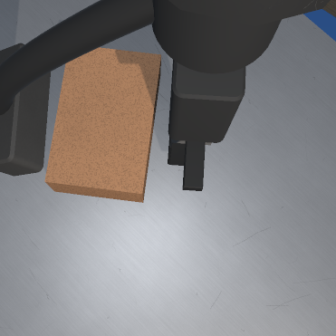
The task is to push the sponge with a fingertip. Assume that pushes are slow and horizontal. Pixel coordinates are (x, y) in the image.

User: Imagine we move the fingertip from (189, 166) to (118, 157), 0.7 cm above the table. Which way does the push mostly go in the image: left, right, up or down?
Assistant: left

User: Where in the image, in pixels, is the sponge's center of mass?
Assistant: (106, 124)

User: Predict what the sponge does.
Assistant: It slides, and turns clockwise by about 20° (seen from above).
